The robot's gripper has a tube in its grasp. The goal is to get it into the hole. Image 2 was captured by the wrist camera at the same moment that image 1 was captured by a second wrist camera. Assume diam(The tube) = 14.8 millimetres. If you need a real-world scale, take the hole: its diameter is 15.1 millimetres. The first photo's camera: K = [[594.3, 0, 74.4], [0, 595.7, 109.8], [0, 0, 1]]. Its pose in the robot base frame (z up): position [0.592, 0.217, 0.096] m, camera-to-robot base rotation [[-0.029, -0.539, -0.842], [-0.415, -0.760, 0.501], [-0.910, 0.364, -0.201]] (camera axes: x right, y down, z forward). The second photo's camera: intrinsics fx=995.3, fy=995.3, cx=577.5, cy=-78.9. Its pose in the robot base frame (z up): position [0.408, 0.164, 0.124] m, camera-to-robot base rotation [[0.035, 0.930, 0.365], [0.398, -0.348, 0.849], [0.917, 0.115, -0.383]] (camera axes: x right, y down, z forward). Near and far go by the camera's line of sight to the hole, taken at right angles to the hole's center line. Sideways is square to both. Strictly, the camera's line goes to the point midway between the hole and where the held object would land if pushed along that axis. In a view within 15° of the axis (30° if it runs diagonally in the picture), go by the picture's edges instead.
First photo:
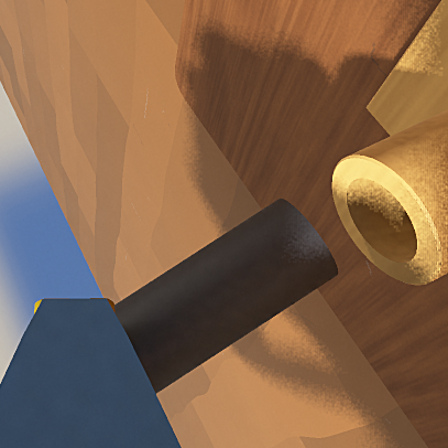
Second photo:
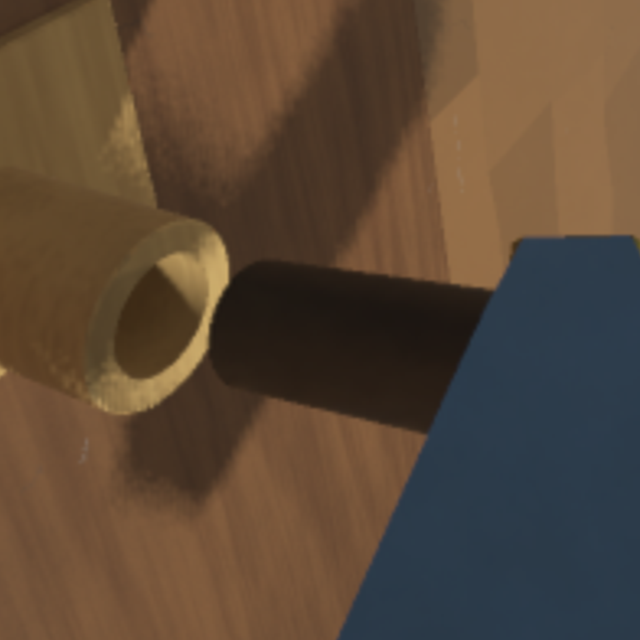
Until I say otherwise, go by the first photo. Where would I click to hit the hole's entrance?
[379, 220]

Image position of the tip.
[306, 236]

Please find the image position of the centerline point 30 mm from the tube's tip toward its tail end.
[154, 335]

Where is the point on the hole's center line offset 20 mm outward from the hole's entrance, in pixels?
[279, 270]

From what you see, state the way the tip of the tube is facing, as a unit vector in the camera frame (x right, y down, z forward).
[0.85, -0.53, 0.03]

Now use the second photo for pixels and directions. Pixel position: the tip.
[259, 323]

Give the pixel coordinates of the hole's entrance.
[164, 315]

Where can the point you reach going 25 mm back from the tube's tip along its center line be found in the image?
[417, 353]

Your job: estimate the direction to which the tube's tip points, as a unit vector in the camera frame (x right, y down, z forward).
[-0.85, 0.08, 0.52]

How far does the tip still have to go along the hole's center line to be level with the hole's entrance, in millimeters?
12.4 mm

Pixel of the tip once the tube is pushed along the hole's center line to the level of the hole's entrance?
[180, 296]

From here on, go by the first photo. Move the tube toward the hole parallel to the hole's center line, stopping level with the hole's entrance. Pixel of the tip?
[367, 206]

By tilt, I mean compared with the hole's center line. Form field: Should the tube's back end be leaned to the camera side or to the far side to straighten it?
The back end should be leaned 13° to the camera side.

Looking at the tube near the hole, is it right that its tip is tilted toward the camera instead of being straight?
Yes

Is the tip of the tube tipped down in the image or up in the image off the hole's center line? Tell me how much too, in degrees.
Up, 6°

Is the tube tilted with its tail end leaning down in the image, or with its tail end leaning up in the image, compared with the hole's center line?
Down

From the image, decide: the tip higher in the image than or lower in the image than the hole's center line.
Higher

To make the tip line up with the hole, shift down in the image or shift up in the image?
Down

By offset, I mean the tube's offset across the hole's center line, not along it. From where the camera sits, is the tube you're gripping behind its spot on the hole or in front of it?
Behind

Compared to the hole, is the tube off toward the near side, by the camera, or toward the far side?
Toward the far side, 0.9 mm.

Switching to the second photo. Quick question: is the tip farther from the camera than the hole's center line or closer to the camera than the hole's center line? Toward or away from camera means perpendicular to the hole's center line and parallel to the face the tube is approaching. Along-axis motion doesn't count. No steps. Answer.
Farther

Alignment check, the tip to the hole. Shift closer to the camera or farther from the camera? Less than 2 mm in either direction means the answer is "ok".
ok
